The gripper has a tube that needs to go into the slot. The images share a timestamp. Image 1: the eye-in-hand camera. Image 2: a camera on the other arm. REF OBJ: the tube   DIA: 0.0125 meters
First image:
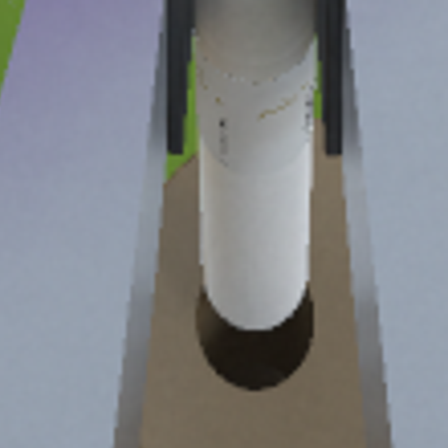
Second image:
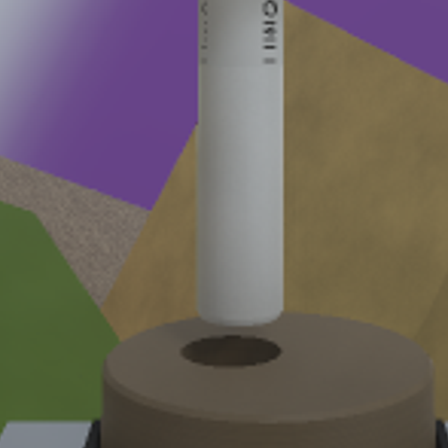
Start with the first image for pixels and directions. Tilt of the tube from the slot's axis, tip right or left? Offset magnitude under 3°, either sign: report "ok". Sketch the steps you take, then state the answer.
Tip at (255,271)
50 mm back along its center line: (255,36)
If it were straight, that would be at (256,39)
The difference has a component of 1.5 px left
At about 9.73 px/mm, that's 1.5 / 9.73 = 0.2 mm
Its tail end leans asin(0.2 / 50) = 0° that way
Final answer: ok
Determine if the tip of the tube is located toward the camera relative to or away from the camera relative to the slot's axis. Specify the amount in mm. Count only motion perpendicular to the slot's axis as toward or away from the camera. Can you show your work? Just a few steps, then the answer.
The first image: tip at (255,271), slot at (255,317)
The second image: tip at (239,315), slot at (231,350)
Let g be the gap along the axis, d the offset away from the first image's camera, and s the offset to the right in the first image
s ≈ 0.0 mm
In the first image it looks 4.3 mm out along the axis: 0.36 g + 0.93 d = 4.3
In the second image it looks 4.7 mm out along the axis: 0.96 g + 0.26 d - 0.12 s = 4.7
Solving: g = 4.1 mm, d = 3.0 mm
Final answer: 3.0 mm away
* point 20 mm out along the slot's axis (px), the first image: (255,235)
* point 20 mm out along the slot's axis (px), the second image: (231,205)
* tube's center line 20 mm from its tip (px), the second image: (240,172)
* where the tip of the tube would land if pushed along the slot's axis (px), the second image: (239,344)
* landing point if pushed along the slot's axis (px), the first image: (255,287)
